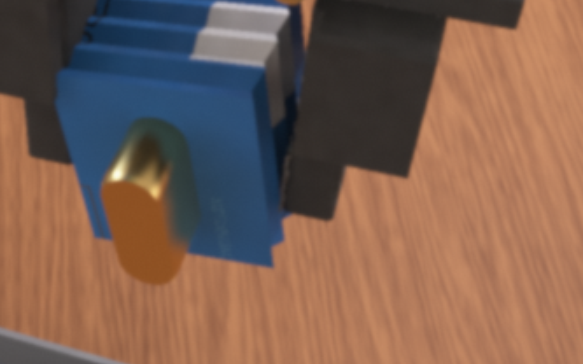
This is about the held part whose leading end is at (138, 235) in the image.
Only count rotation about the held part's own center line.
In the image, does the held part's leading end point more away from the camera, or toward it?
toward

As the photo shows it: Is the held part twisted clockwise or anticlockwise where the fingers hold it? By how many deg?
anticlockwise, 10°
